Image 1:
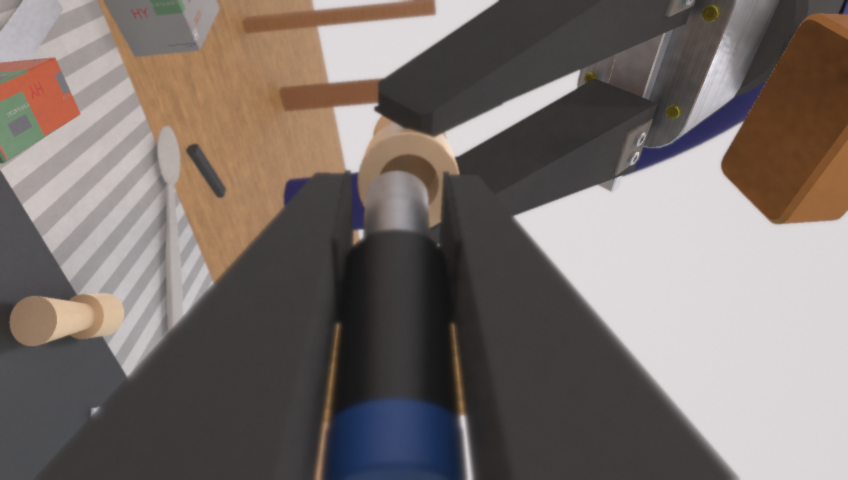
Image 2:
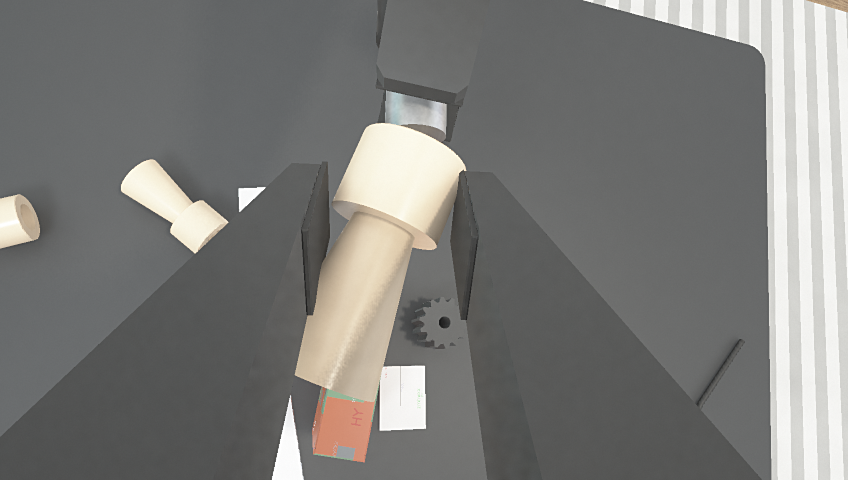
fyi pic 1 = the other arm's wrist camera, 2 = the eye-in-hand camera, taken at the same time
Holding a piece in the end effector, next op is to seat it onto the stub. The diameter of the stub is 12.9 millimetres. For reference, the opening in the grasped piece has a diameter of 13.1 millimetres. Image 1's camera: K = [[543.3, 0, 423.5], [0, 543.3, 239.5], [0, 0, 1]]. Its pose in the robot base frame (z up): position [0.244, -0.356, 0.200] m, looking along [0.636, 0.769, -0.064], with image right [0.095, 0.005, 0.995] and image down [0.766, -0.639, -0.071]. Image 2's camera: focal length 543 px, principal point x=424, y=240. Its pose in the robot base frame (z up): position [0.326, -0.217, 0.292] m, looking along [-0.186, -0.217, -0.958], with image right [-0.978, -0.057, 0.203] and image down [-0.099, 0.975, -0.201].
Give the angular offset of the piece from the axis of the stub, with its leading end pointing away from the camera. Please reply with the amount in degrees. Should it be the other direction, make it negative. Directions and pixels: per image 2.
+2
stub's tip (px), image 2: x=415, y=136
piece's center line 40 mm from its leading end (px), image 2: x=336, y=338
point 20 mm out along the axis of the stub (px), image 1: x=397, y=145
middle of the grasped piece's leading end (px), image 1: x=408, y=184
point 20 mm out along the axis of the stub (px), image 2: x=412, y=230
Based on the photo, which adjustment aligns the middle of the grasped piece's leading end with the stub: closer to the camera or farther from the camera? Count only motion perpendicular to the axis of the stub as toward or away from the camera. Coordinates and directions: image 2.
farther
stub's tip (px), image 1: x=396, y=196
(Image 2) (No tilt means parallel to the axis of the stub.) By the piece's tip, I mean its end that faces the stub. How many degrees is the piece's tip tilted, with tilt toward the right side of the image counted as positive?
20°
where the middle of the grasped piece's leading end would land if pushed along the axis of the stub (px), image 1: x=408, y=196
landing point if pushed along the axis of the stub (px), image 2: x=416, y=131
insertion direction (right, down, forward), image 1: [0.03, 0.66, -0.75]
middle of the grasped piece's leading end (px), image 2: x=415, y=152
